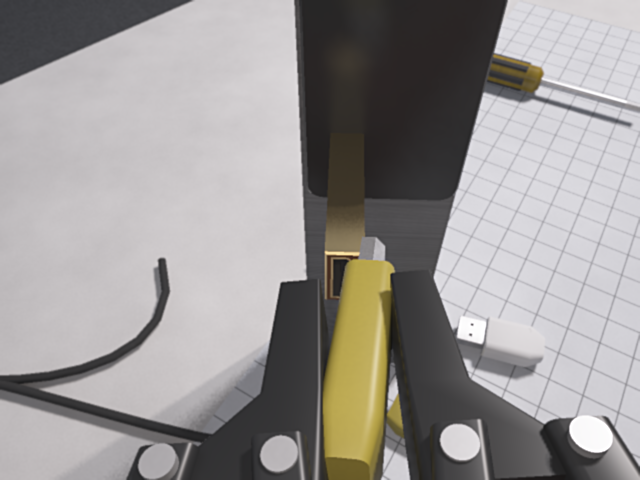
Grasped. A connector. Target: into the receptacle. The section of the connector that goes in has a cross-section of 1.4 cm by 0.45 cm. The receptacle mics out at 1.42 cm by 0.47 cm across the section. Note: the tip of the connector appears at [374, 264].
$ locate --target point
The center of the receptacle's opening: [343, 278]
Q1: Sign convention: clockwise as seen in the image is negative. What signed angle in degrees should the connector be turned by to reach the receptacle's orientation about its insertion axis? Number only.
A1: -5
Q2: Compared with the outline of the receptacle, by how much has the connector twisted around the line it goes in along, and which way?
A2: Anticlockwise, 5°.
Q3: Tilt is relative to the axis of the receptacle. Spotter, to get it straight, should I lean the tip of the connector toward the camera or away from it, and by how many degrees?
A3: Toward the camera, 15°
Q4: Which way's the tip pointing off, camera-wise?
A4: Away from the camera.
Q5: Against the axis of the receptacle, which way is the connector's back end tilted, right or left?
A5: Left
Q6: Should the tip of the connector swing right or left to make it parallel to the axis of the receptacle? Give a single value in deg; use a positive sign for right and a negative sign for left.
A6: -6
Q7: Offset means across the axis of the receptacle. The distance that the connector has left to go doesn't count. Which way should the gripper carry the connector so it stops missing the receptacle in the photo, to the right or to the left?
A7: It should carry it to the left.
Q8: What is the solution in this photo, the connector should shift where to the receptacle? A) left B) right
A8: A
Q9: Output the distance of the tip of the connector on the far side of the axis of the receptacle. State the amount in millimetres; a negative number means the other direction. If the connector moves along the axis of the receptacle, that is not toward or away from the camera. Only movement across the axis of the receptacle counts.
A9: -8
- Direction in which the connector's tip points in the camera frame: [0.15, -0.58, 0.80]
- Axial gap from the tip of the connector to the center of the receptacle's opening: 2 mm
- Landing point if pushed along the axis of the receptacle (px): [373, 256]
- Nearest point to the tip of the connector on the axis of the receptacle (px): [343, 286]
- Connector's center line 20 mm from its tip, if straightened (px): [376, 353]
